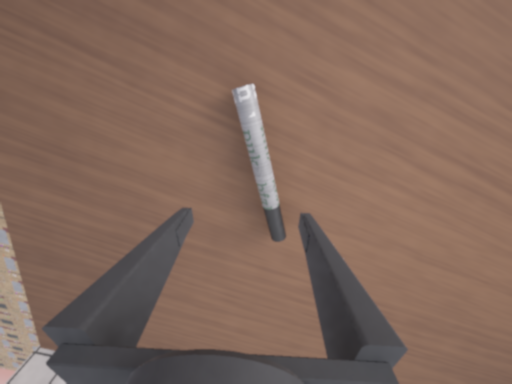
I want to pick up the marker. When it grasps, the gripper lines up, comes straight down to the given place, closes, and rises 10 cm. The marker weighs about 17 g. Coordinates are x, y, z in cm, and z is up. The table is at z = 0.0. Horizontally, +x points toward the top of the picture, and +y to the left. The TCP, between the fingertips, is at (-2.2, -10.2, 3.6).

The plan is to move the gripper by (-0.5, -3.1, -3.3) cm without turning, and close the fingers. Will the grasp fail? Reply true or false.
false

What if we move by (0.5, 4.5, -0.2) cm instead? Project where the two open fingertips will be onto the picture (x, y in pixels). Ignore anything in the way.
(139, 207) and (244, 212)

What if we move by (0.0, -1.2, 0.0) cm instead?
(207, 215) and (314, 220)
